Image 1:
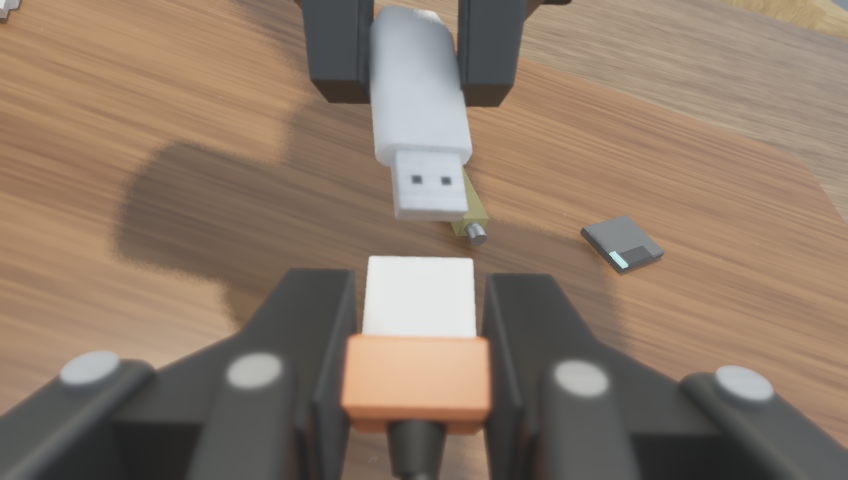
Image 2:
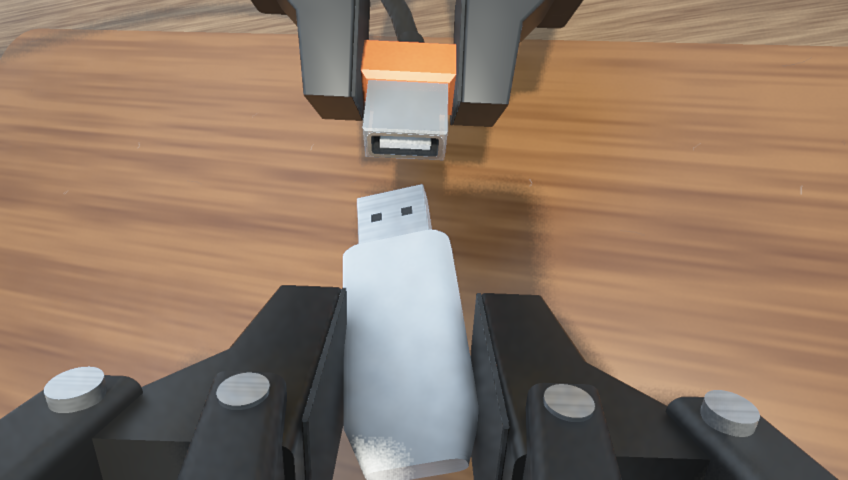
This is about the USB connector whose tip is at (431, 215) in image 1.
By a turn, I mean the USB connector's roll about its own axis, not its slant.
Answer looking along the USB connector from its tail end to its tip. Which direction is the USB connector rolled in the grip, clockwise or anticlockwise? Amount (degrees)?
14° anticlockwise
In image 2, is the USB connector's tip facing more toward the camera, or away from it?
away
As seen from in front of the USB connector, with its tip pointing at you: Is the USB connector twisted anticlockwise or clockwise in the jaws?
clockwise
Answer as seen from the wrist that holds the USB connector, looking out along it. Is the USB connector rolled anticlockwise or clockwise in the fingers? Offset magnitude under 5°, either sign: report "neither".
anticlockwise
